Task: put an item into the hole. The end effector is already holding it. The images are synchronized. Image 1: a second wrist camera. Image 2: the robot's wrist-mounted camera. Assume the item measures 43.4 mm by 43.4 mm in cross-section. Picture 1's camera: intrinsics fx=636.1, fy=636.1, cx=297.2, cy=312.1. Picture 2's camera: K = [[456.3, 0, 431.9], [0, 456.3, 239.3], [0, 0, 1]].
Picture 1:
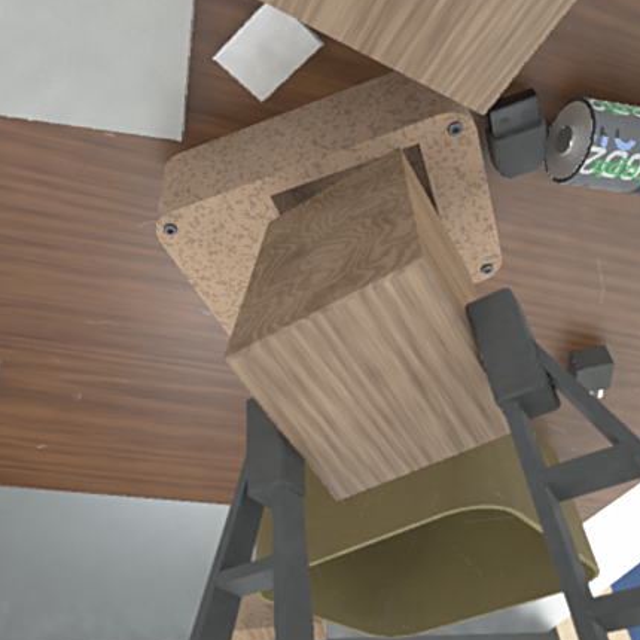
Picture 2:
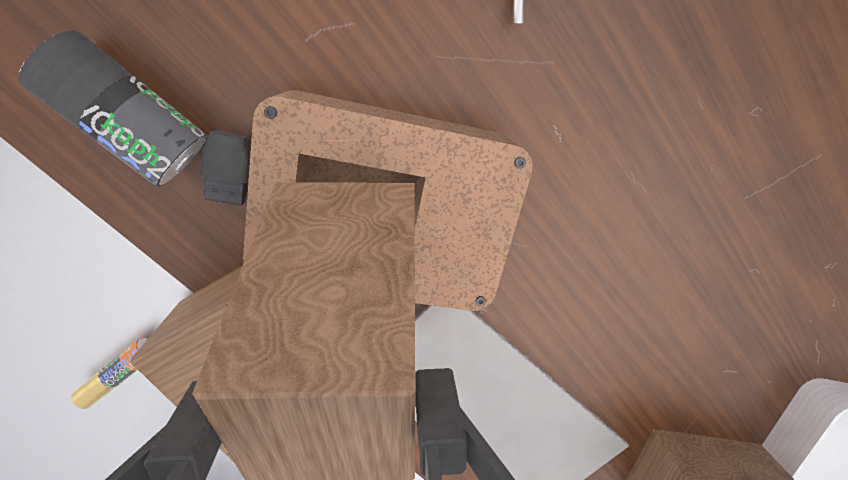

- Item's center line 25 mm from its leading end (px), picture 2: [343, 286]
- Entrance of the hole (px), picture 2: [354, 224]
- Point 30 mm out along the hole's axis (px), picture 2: [347, 258]
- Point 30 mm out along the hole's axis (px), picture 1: [379, 296]
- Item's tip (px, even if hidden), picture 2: [351, 233]
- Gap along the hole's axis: 9.0 mm
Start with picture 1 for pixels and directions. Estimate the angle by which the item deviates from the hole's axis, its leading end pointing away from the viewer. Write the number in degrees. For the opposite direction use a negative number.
19
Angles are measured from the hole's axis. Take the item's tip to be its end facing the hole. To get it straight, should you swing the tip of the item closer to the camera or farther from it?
closer
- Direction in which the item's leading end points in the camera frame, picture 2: [-0.03, -0.66, 0.75]
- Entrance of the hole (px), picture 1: [364, 226]
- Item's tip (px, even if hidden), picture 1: [369, 245]
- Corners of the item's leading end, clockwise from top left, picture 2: [279, 183], [411, 183], [412, 274], [300, 275]
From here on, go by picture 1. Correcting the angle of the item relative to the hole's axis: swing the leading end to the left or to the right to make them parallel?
Left
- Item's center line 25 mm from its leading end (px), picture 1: [370, 283]
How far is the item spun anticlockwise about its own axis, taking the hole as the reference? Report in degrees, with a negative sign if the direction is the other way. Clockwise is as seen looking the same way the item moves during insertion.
12
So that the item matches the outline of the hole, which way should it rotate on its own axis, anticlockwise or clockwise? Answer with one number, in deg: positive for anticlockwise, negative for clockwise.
-12
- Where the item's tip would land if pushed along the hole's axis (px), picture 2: [353, 224]
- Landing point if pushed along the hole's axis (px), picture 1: [365, 226]
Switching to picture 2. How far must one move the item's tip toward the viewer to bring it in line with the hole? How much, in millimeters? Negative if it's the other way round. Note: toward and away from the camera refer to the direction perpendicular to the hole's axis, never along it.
-0.1
